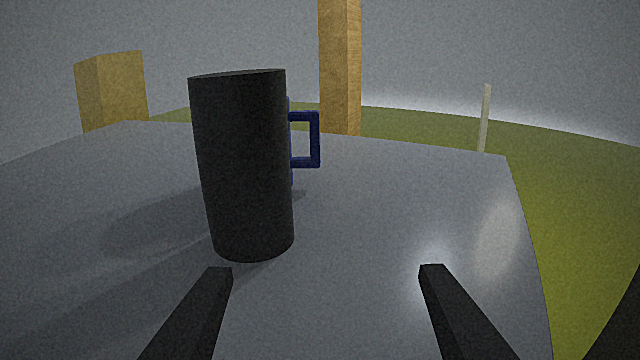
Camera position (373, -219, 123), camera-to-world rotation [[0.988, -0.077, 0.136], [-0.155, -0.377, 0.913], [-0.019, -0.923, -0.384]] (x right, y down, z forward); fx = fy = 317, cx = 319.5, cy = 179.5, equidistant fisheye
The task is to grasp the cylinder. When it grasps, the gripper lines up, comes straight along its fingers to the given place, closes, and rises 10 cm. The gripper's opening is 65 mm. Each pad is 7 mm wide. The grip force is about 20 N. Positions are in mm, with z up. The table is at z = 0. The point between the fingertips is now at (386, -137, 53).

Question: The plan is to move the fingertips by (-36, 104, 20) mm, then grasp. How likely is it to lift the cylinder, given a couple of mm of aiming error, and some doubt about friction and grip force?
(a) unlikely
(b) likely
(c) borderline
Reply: b

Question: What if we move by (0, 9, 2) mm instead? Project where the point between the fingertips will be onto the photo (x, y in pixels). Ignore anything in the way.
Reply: (321, 255)

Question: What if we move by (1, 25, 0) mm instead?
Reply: (316, 235)
